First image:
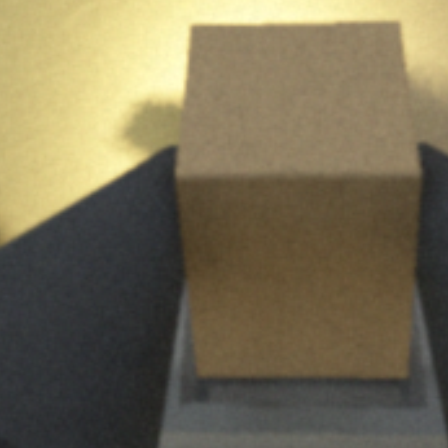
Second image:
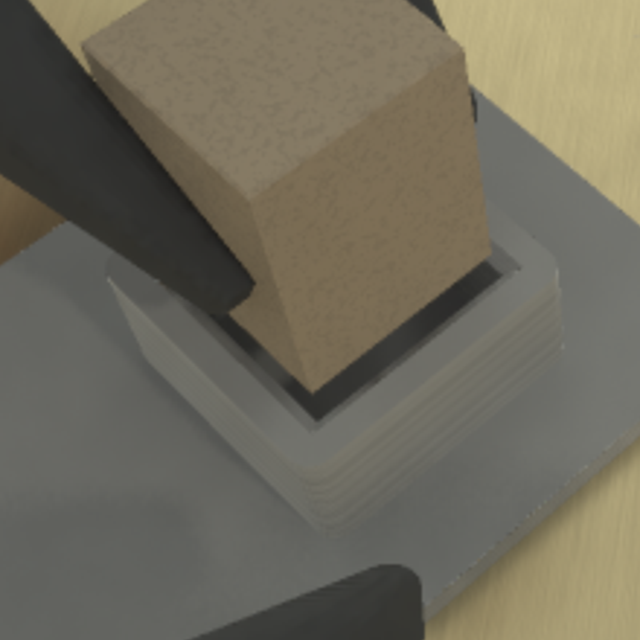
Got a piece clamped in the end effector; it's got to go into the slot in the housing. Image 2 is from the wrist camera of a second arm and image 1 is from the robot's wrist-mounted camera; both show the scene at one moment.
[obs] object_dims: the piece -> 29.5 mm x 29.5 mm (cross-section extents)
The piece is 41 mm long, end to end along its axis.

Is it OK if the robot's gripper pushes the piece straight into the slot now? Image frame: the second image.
Yes. It's lined up and straight, so slide it straight in.
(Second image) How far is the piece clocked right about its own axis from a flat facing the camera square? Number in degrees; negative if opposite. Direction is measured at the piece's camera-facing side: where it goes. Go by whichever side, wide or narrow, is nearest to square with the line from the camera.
+27
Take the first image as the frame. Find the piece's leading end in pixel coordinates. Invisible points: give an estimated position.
x=299, y=293
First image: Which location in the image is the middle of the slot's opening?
x=300, y=305
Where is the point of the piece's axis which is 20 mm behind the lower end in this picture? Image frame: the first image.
x=297, y=203
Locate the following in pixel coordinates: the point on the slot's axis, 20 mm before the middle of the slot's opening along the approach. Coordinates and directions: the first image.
x=298, y=216
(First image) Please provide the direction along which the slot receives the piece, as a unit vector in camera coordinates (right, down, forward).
[0.07, 0.80, 0.60]
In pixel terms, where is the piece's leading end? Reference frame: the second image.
x=329, y=254
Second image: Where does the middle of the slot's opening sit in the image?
x=332, y=266
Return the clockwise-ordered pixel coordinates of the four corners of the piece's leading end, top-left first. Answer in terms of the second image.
x=170, y=253, x=344, y=130, x=487, y=255, x=312, y=391
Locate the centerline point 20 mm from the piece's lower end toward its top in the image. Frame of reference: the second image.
x=304, y=161
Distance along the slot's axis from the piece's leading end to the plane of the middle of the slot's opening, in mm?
3 mm
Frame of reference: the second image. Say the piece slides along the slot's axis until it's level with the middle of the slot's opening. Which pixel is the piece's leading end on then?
x=332, y=266
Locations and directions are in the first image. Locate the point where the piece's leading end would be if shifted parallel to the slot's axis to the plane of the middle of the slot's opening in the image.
x=300, y=305
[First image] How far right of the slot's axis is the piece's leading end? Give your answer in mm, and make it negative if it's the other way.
0
